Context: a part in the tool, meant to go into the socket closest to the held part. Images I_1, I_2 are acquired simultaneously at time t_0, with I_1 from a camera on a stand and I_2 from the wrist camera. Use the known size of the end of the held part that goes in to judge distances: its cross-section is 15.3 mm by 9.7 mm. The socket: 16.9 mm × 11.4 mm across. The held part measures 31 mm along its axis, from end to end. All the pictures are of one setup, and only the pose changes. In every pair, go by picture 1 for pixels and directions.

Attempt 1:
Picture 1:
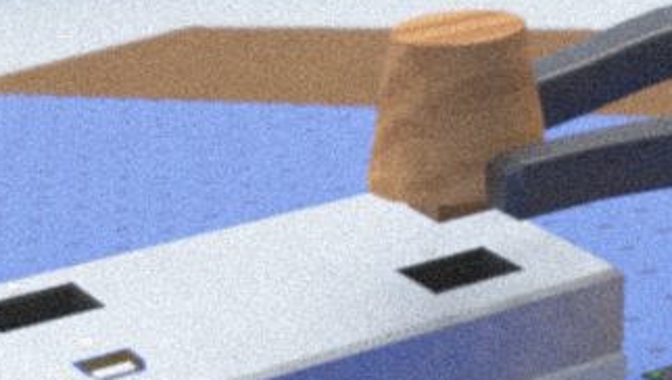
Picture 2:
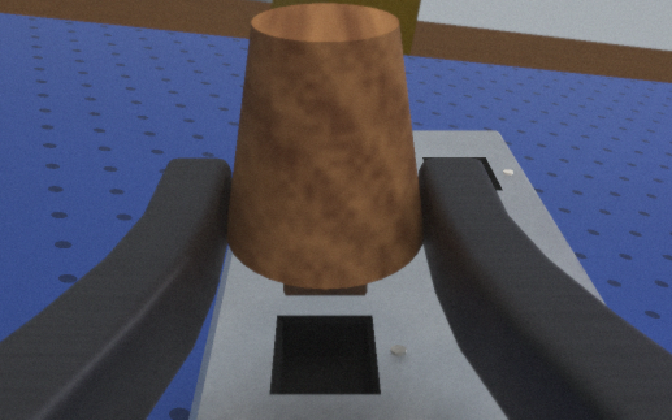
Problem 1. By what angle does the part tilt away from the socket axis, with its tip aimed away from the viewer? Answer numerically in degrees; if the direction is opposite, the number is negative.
0
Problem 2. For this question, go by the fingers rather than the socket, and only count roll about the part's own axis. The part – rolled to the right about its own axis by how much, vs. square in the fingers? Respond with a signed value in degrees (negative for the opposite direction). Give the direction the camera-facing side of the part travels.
0

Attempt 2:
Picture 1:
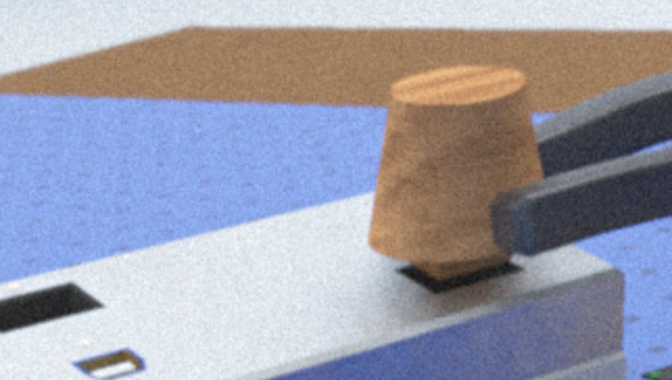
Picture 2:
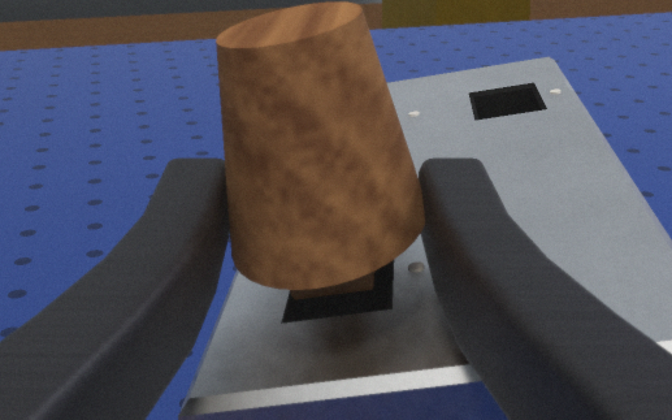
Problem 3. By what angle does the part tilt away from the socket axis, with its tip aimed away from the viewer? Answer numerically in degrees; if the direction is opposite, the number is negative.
0
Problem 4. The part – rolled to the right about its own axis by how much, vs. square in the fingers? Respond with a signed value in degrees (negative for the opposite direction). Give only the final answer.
-6
